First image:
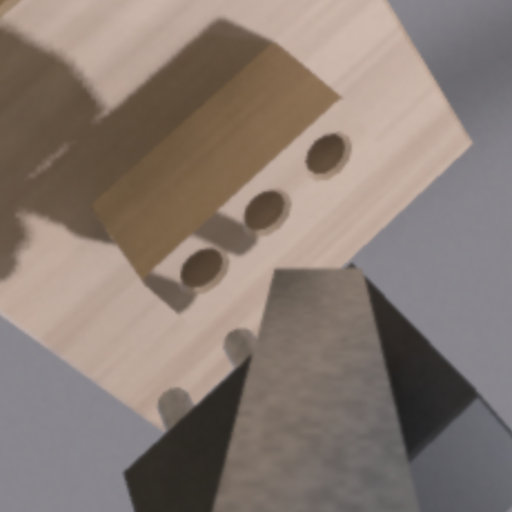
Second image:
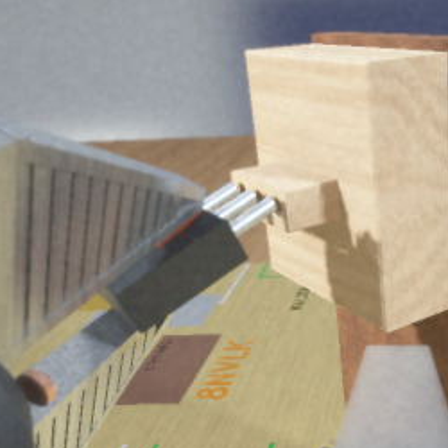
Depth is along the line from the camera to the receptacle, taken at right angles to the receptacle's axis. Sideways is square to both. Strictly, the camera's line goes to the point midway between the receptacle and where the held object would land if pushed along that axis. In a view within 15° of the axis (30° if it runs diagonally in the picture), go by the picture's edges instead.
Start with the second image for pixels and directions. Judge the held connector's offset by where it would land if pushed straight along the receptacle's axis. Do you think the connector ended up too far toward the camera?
Yes
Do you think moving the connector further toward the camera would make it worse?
Yes
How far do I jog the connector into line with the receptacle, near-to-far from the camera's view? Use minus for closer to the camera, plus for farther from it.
+11 mm
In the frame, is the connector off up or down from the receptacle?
up
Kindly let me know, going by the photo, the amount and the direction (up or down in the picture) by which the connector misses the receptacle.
Up, 1 mm
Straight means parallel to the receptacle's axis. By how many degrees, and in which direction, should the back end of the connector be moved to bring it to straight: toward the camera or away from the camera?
5°, toward the camera
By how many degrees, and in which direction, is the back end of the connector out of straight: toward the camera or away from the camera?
5°, away from the camera
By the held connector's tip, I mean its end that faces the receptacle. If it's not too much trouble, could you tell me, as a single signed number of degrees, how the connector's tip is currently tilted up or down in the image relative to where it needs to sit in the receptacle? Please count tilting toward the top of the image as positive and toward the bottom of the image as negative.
+20°
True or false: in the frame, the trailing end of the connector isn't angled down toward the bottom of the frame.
False
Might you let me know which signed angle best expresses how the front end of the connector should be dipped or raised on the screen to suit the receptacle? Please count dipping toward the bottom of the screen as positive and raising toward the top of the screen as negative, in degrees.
+20°
